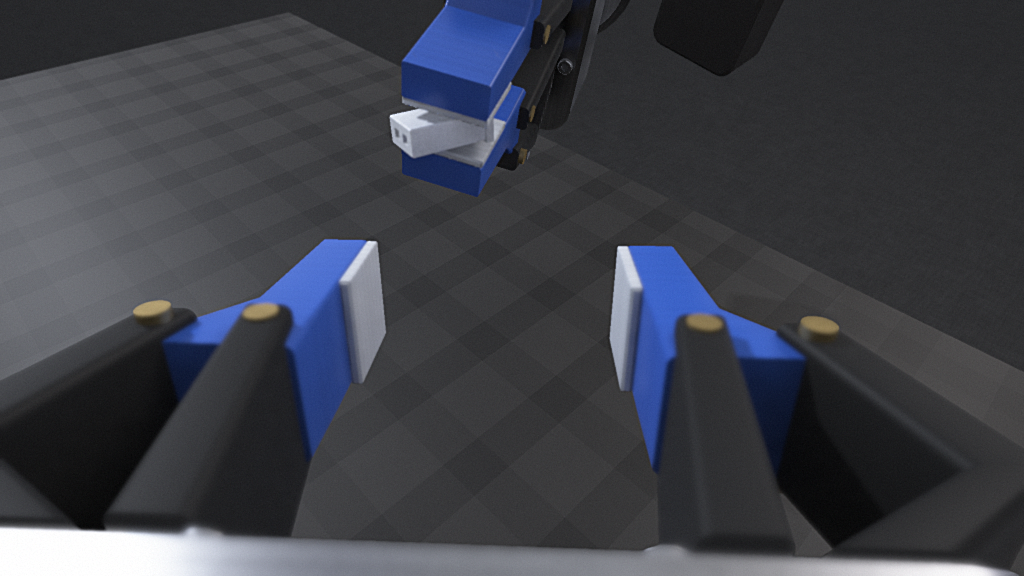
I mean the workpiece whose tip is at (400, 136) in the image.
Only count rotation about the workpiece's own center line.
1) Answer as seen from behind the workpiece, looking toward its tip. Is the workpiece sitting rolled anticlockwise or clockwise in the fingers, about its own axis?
Clockwise
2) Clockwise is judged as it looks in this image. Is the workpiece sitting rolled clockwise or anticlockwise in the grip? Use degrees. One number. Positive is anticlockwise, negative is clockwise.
16
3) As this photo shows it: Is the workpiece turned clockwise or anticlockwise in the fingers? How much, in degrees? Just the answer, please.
16° anticlockwise
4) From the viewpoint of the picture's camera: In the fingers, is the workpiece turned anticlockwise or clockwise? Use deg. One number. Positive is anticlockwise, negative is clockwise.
16
